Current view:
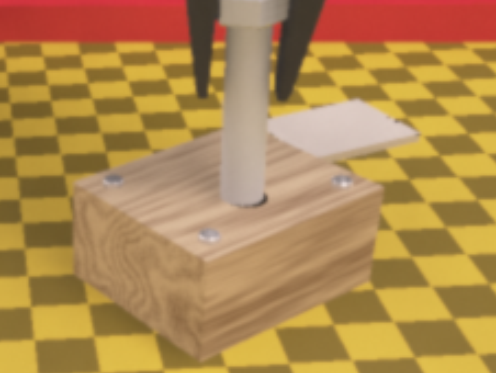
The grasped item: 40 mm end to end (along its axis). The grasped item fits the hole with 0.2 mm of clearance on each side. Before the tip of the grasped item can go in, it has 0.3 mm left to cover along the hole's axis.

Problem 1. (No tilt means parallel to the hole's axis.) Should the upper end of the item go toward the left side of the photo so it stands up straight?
No

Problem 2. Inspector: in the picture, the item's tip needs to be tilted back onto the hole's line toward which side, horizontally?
Left

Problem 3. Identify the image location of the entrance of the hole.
(245, 197)

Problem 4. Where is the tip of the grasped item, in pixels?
(241, 195)

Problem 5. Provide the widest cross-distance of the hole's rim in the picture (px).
46 px

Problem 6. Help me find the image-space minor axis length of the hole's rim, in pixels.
21 px

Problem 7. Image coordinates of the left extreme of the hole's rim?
(222, 195)

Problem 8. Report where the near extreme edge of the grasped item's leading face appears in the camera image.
(240, 205)

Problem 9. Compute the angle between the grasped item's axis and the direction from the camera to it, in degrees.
62°

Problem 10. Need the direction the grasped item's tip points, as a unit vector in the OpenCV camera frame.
[0.08, 0.85, 0.52]

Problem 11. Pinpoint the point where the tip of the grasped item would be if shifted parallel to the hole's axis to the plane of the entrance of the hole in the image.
(241, 197)

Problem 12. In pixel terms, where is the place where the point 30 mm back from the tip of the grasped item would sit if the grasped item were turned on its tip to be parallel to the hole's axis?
(255, 42)

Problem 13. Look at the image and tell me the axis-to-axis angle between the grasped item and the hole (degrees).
2°
